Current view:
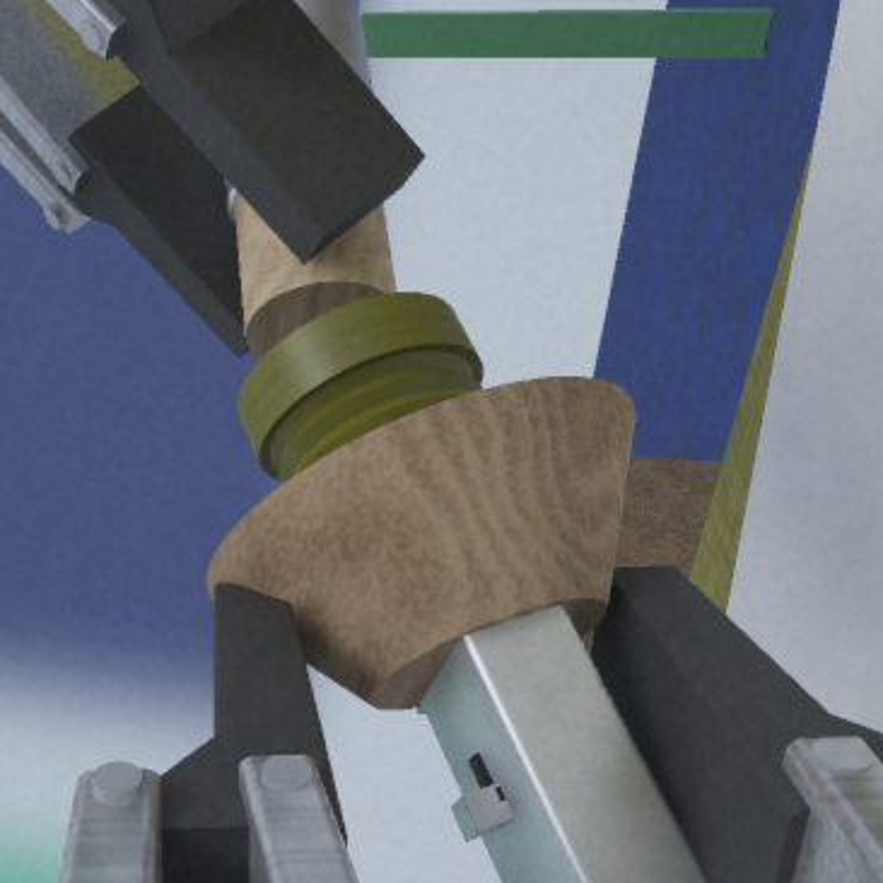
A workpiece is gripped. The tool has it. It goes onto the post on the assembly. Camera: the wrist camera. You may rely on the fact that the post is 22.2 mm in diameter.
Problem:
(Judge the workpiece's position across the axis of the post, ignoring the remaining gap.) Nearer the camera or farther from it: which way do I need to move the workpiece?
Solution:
Farther from it.
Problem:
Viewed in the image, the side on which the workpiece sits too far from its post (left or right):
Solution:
Right
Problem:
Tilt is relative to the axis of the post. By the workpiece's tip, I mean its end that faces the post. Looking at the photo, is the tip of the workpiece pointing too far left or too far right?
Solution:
It's pointing too far left.
